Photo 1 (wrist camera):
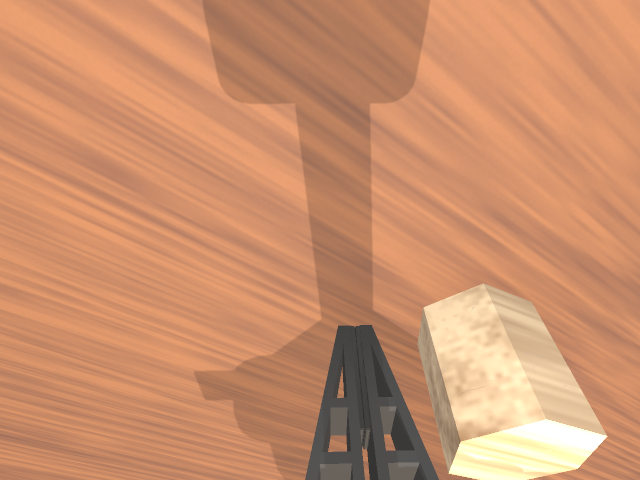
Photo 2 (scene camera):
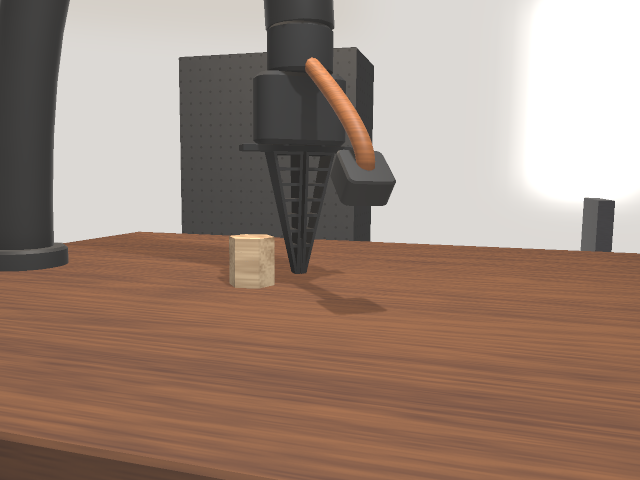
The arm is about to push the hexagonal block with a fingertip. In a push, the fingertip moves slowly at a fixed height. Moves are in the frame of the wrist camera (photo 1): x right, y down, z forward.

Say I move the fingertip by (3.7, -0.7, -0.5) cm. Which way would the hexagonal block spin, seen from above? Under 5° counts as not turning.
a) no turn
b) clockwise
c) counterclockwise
b

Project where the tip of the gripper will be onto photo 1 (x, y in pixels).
(473, 318)

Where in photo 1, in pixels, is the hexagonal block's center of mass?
(493, 380)

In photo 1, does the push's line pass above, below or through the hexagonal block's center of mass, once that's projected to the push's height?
Above it
